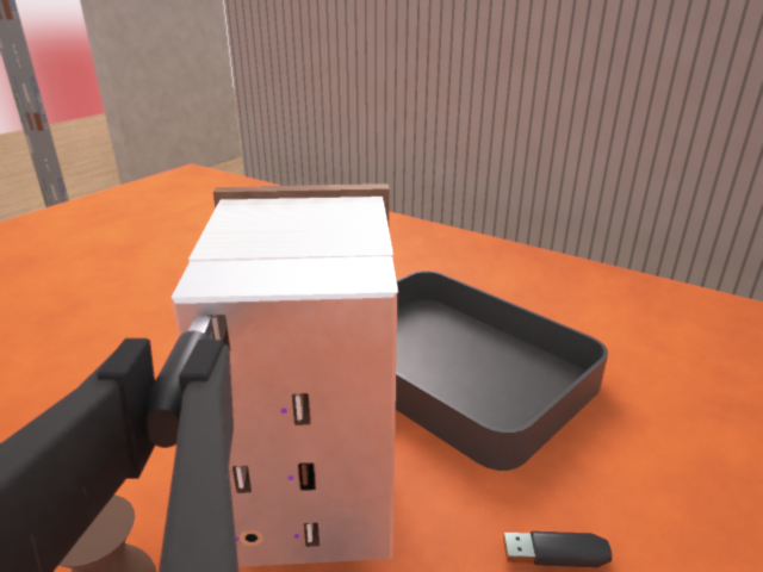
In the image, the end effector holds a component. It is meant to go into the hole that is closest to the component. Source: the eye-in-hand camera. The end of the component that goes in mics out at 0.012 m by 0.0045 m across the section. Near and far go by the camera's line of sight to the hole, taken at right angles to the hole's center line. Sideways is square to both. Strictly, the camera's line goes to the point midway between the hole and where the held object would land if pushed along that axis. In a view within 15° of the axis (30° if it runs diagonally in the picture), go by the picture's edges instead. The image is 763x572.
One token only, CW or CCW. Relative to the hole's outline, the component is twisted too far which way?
CW
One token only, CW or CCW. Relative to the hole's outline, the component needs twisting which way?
CCW
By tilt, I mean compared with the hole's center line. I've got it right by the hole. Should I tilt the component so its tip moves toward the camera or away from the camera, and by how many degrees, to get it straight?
Tip toward the camera, 8°
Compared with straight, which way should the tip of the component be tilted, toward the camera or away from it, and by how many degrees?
Toward the camera, 8°
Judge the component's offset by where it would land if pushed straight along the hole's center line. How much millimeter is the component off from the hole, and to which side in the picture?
4 mm to the left
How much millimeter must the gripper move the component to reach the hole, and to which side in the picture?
4 mm to the right
